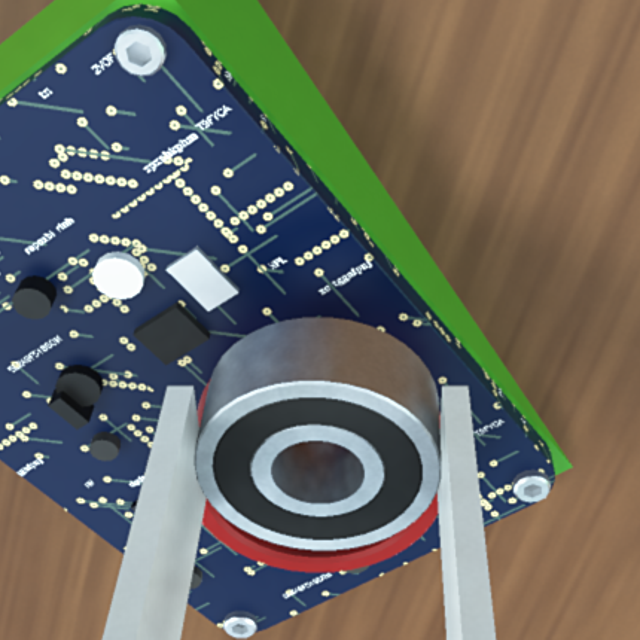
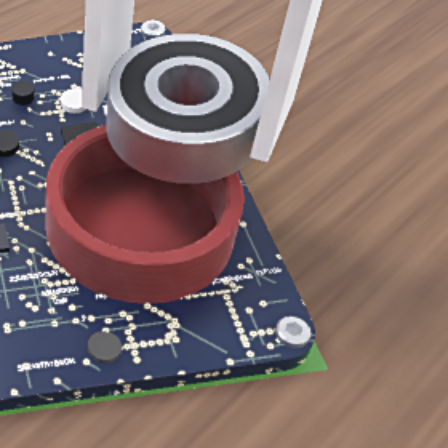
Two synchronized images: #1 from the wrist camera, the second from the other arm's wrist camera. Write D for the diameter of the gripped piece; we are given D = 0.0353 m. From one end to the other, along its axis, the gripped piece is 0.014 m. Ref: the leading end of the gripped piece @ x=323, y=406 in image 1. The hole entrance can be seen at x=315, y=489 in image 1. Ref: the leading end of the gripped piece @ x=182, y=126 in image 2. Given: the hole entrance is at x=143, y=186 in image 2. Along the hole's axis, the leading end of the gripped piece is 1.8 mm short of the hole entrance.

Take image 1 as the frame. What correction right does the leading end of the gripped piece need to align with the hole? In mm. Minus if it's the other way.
-0.4
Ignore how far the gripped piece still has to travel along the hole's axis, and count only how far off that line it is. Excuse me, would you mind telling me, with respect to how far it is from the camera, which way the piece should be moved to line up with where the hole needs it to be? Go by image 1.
Farther from the camera
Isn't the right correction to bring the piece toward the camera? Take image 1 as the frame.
No
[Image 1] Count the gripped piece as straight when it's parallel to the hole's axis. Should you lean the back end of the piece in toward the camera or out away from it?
toward
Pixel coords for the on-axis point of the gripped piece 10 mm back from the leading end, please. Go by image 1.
x=319, y=454
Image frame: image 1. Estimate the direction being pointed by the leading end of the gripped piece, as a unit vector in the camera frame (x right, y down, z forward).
[0.01, -0.61, 0.79]
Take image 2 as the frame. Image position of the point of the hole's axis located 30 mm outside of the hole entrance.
x=156, y=86
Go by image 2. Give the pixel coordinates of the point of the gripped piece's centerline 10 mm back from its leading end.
x=186, y=95
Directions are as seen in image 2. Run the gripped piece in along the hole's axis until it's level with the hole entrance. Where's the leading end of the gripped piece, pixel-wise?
x=181, y=131
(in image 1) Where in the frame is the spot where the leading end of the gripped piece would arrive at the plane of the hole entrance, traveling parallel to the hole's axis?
x=323, y=398
